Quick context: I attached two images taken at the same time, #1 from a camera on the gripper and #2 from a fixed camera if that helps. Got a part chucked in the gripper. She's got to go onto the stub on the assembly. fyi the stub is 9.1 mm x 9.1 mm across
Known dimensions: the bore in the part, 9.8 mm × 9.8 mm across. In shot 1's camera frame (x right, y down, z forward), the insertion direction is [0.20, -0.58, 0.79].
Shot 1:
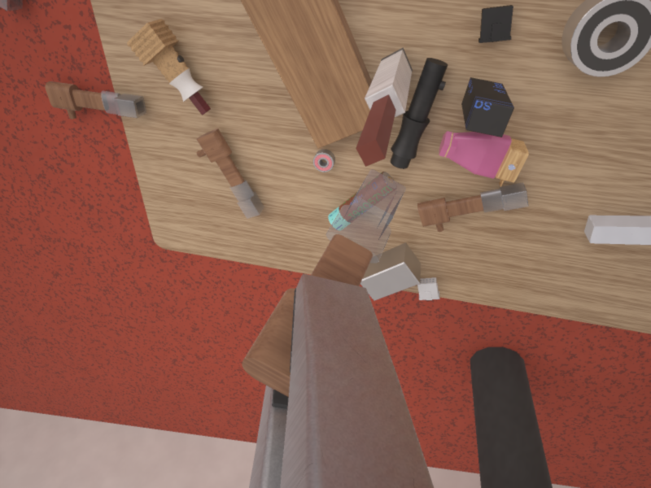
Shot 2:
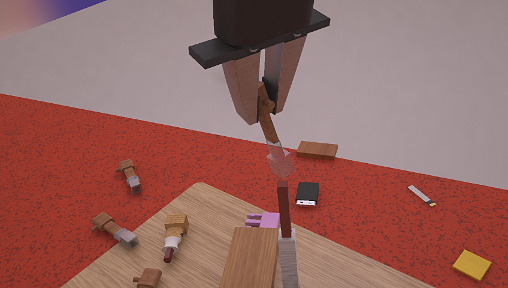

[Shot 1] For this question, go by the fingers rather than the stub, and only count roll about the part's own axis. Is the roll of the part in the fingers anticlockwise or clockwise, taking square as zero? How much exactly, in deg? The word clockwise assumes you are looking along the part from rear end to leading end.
2° clockwise
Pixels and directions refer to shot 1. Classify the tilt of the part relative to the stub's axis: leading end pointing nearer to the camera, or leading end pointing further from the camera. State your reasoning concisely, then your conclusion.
Leading end at [381, 191]
50 mm back along its center line: [332, 286]
If it were straight, that would be at [362, 278]
The difference has a component of 19.0 px further from the camera
At about 2.57 px/mm, that's 19.0 / 2.57 = 7.4 mm
Its rear end leans asin(7.4 / 50) = 9° that way, so its leading end points nearer to the camera
Answer: nearer
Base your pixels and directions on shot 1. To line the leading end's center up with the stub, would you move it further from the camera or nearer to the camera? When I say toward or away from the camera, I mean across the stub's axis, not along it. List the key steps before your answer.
Shot 1: leading end at [381, 191], stub at [370, 153]
Shot 2: leading end at [284, 171], stub at [282, 183]
Let g be the gap along the axis, d the offset away from shot 1's camera, and s the offset to the right in shot 1
s ≈ 7.7 mm
In shot 1 it looks 12.3 mm out along the axis: 0.42 g + 0.91 d - 0.05 s = 12.3
In shot 2 it looks 10.4 mm out along the axis: 0.78 g - 0.45 d - 0.44 s = 10.4
Solving: g = 20.3 mm, d = 4.6 mm
Answer: nearer
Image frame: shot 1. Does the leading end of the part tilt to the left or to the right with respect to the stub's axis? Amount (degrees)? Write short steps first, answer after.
Leading end at [381, 191]
50 mm back along its center line: [332, 286]
If it were straight, that would be at [362, 278]
The difference has a component of 27.8 px to the left
At about 3.5 px/mm, that's 27.8 / 3.5 = 7.9 mm
Its rear end leans asin(7.9 / 50) = 9° that way, so its leading end points to the right
Answer: 9° right
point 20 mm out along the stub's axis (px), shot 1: [363, 175]
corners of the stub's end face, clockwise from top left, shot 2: [277, 180], [287, 180], [287, 187], [276, 187]
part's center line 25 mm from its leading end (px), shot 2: [275, 147]
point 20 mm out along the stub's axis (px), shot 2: [280, 165]
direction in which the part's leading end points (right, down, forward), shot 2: [0.32, 0.80, 0.51]
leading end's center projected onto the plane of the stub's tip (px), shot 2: [285, 190]
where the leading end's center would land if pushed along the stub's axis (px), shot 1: [386, 167]
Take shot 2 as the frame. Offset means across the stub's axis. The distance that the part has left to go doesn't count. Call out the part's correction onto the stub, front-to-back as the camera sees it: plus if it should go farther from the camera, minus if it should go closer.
+8.6 mm
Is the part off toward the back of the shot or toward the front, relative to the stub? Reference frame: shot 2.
Toward the front
